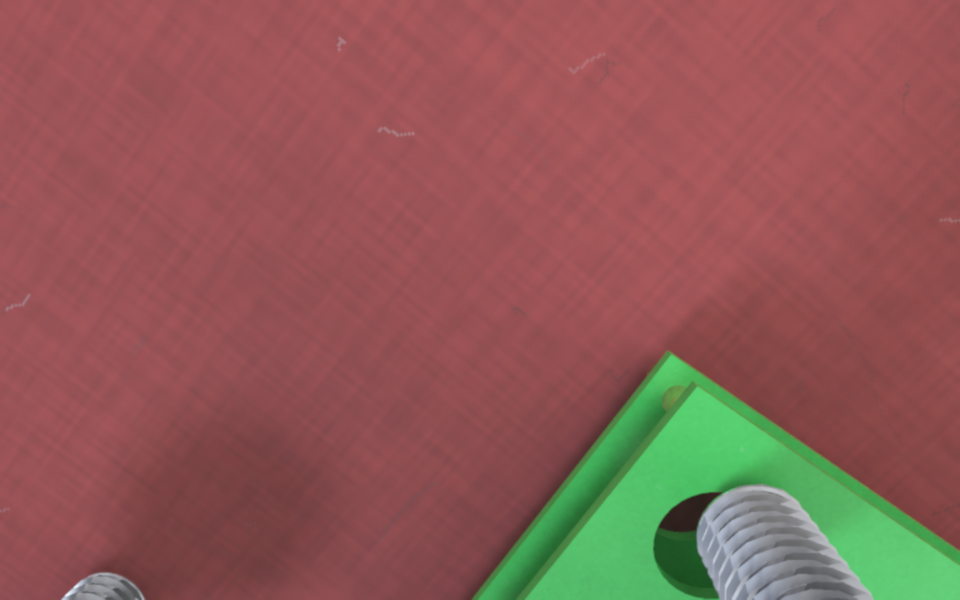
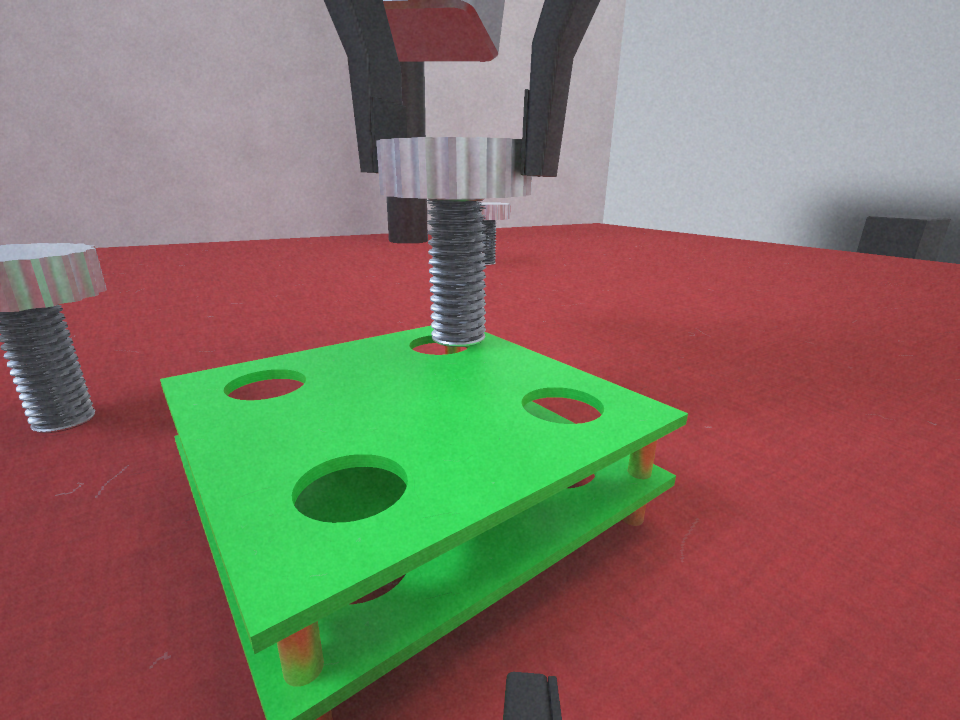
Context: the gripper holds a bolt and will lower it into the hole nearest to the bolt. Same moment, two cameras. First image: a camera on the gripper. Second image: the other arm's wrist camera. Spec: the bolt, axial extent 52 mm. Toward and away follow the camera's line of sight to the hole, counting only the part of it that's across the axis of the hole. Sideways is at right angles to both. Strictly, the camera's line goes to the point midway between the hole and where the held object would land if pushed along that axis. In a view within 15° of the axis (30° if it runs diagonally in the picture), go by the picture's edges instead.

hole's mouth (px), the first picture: [713, 546]
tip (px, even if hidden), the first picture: [750, 532]
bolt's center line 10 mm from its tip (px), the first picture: [778, 577]
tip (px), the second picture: [458, 338]
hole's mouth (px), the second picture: [439, 344]
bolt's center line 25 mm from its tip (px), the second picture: [457, 250]
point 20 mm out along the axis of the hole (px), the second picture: [438, 274]
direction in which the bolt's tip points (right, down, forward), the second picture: [0.00, 0.93, 0.38]
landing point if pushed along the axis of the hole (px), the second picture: [458, 342]
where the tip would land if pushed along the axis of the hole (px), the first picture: [747, 526]
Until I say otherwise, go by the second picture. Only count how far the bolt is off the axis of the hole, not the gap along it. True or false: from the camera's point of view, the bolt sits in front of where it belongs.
False
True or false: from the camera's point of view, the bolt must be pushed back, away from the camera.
False
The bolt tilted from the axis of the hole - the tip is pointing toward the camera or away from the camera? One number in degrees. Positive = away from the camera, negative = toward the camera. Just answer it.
1
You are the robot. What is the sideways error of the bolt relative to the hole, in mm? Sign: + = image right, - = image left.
+5 mm
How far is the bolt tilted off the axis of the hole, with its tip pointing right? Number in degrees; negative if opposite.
1
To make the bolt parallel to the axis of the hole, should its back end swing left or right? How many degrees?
1° right
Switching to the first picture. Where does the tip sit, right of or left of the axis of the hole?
right
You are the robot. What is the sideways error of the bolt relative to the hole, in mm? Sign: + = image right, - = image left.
+6 mm
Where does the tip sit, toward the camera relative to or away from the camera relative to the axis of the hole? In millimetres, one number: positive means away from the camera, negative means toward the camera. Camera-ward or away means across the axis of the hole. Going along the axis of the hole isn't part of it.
0
